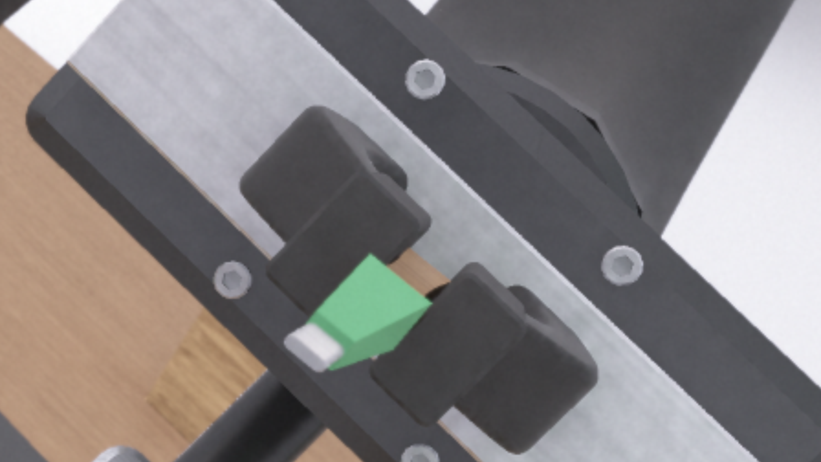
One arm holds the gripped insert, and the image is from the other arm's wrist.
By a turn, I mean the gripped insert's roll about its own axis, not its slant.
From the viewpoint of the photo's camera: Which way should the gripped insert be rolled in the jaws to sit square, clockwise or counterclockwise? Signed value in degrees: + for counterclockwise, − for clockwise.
-5.1

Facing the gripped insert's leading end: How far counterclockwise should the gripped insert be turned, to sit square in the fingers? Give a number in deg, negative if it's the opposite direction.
-5.1

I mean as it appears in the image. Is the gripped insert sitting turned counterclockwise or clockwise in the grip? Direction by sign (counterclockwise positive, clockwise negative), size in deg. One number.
5.1
